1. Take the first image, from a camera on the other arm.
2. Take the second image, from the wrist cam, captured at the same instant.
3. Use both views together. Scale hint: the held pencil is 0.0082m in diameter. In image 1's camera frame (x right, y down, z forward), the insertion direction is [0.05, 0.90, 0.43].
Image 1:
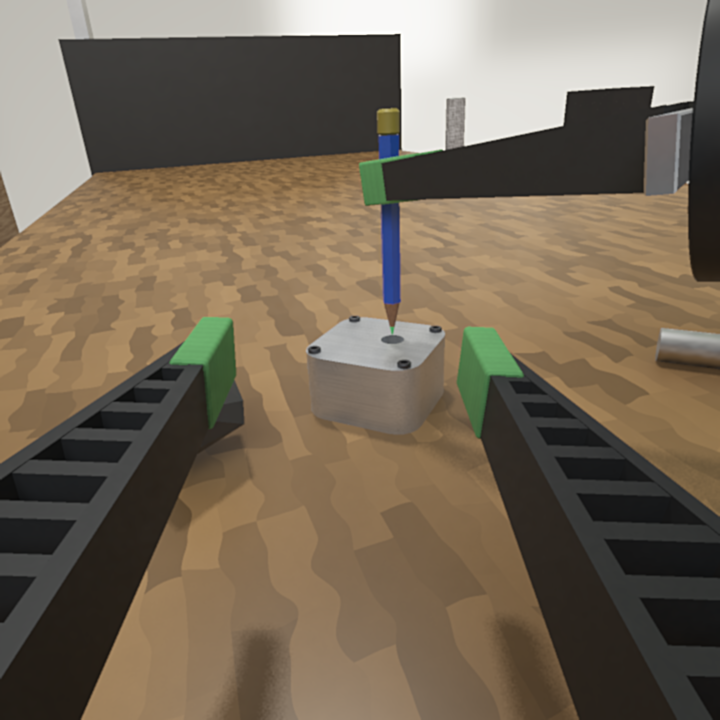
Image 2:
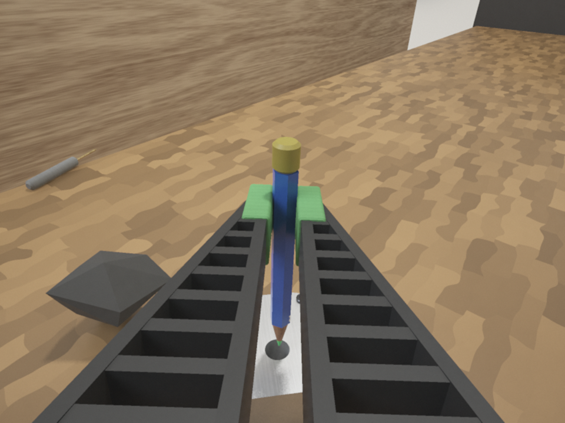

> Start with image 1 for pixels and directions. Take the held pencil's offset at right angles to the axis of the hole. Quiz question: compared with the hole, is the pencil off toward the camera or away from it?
Away from it
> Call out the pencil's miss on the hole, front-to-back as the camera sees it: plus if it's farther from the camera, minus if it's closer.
+0.9 mm
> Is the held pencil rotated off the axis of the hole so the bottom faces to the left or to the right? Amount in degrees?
0°
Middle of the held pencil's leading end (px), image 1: (392, 334)
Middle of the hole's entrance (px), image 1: (392, 339)
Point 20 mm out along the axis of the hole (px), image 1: (391, 295)
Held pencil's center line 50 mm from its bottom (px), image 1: (390, 217)
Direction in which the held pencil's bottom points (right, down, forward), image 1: [0.05, 0.90, 0.43]
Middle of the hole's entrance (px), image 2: (277, 349)
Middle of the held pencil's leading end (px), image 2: (279, 345)
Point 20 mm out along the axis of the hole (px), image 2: (278, 315)
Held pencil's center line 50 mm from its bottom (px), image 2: (282, 249)
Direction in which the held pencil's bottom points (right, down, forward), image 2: [-0.03, 0.84, 0.55]
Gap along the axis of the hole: 2.2 mm
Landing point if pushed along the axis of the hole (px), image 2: (279, 348)
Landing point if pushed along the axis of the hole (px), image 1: (392, 338)
